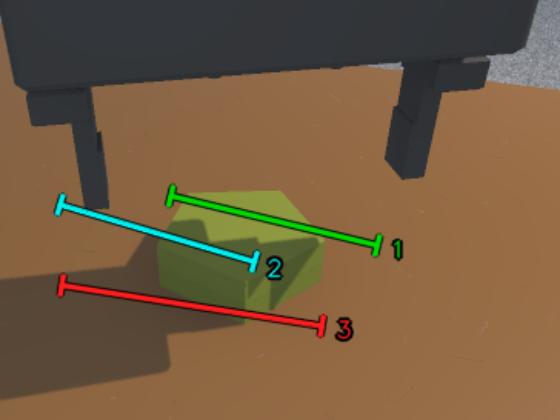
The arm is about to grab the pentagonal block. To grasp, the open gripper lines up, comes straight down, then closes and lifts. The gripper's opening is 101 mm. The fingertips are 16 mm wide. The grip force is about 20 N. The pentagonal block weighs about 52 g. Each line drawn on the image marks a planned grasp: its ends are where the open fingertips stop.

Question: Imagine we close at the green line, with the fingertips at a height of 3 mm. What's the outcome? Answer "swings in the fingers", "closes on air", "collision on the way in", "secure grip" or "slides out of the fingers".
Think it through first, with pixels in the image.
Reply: Open fingertips: (170, 195) and (377, 245)
Way in: clear.
The fingers overlap it by 18 mm from their tips.
They meet a corner or a slope.
That's too steep for friction to hold.
Answer: slides out of the fingers
